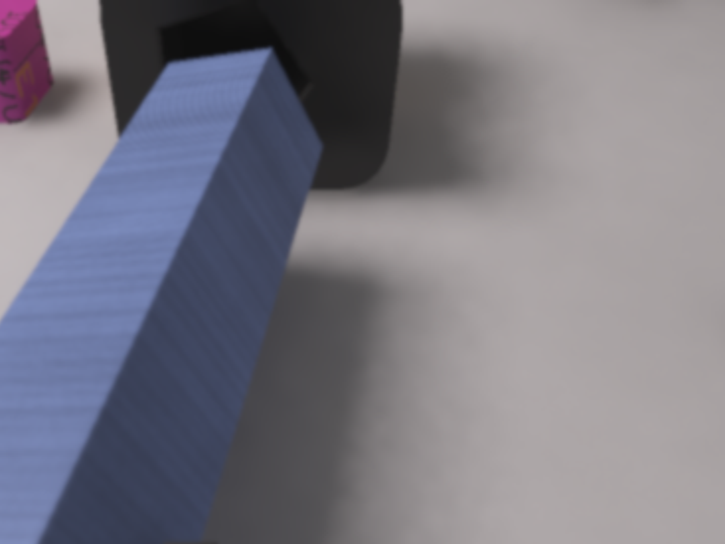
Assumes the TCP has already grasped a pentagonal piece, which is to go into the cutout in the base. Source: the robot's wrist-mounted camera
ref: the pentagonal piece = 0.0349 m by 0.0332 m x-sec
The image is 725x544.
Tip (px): (237, 129)
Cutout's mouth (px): (229, 83)
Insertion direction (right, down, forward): [-0.01, -0.77, 0.64]
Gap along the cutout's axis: 28 mm
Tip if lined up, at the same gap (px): (224, 142)
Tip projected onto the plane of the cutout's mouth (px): (242, 70)
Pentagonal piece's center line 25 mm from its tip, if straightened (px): (233, 193)
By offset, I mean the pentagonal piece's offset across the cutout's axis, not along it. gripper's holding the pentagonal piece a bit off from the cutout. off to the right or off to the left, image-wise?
to the right
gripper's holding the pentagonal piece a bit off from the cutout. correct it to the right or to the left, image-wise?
to the left
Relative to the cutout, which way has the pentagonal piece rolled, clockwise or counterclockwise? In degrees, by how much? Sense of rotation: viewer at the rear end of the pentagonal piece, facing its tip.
5.2 deg clockwise
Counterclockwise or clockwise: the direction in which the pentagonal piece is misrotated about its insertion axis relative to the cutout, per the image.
clockwise
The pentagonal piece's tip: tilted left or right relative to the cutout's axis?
Right
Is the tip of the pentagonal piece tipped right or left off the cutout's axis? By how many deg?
10.5 deg right
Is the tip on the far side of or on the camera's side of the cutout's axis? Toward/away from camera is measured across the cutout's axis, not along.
Camera's side
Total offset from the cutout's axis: 4 mm
